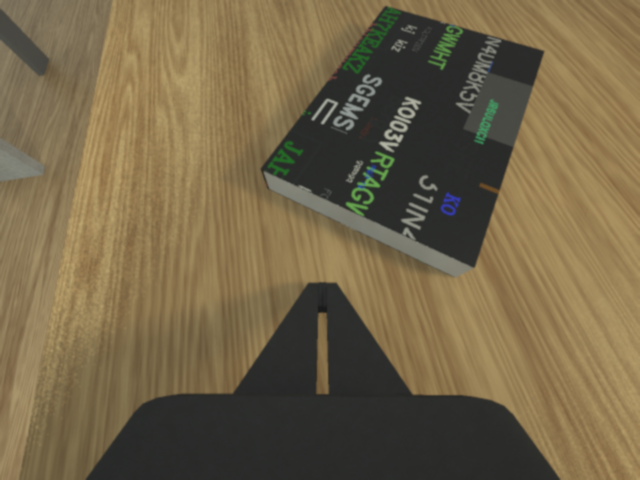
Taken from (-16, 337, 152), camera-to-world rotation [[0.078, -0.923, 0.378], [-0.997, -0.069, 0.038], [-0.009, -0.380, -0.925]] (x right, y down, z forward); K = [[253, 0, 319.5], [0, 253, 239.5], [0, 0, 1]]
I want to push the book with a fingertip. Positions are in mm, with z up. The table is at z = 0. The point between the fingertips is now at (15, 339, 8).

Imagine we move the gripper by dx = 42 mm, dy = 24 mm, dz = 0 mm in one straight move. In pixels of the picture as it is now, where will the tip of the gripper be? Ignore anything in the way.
(289, 216)

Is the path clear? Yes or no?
Yes

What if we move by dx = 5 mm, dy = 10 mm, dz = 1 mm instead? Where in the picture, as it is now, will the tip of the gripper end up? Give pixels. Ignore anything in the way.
(305, 273)

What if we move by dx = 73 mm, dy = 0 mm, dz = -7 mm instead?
(330, 184)
